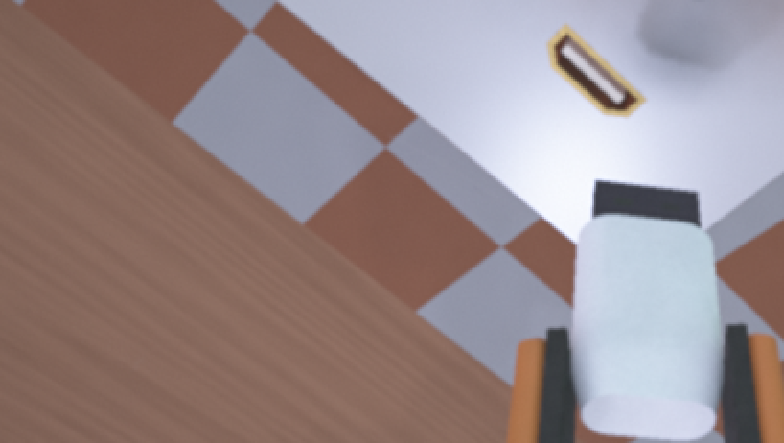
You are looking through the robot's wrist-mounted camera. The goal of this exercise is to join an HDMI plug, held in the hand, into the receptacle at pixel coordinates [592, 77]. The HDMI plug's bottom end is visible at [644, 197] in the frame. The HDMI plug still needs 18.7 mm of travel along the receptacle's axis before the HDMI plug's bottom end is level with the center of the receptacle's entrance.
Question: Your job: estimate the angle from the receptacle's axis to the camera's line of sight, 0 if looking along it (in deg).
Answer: 27 degrees

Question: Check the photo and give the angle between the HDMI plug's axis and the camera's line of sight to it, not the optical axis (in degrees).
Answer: 39 degrees

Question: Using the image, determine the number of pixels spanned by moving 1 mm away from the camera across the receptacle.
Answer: 6.3

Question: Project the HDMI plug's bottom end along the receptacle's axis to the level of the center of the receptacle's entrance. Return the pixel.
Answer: [655, 128]

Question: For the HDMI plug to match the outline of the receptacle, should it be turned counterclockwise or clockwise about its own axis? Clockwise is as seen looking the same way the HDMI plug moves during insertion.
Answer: clockwise

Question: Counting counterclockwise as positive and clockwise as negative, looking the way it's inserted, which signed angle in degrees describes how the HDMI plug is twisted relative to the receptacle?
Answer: 35°

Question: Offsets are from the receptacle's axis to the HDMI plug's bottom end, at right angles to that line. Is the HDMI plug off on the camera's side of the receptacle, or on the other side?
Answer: the other side

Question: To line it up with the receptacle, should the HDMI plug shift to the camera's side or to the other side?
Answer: the camera's side

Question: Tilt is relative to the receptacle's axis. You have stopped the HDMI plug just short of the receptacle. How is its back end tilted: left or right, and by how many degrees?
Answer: Right, 7°

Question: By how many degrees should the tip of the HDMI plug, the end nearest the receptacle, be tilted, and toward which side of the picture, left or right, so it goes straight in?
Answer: 7° to the right

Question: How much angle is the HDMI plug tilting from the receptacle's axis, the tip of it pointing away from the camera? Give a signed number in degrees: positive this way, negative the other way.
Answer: -5
